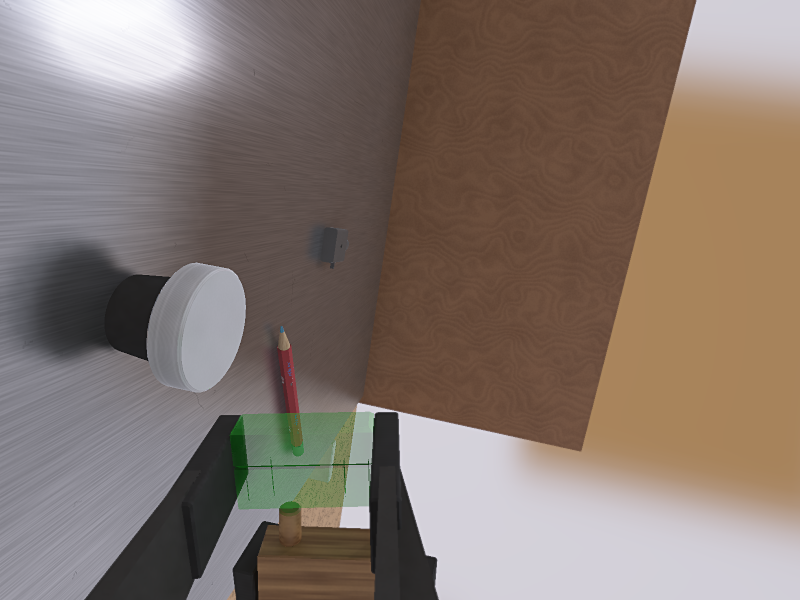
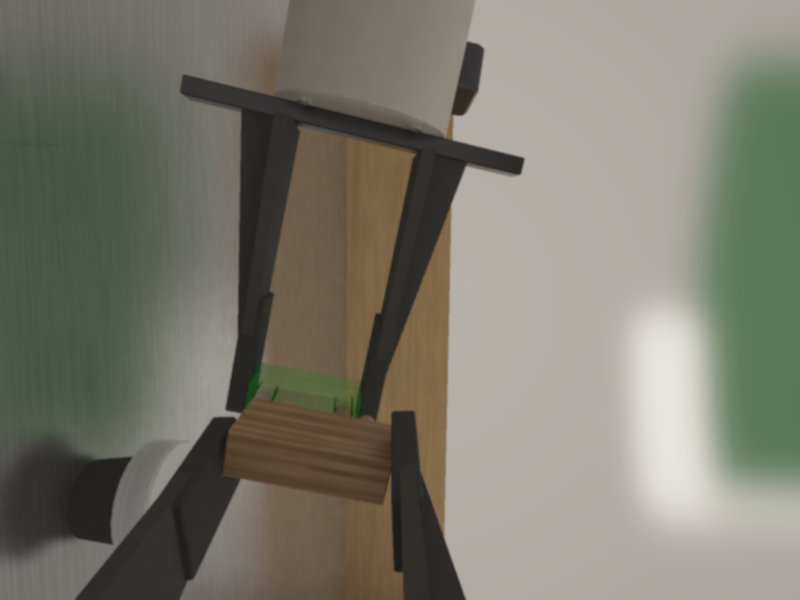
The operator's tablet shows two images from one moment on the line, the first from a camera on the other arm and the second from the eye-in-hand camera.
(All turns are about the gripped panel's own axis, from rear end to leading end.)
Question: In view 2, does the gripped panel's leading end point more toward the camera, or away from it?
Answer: away

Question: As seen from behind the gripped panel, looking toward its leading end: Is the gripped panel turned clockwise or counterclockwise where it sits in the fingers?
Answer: clockwise

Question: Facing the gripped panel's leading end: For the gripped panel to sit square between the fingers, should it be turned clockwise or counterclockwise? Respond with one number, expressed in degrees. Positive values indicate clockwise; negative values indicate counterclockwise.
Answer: +14

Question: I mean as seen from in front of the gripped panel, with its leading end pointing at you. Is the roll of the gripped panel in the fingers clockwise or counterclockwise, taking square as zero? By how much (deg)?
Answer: counterclockwise, 14°

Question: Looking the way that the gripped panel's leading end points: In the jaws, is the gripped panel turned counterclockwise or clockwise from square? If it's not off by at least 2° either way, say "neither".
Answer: clockwise
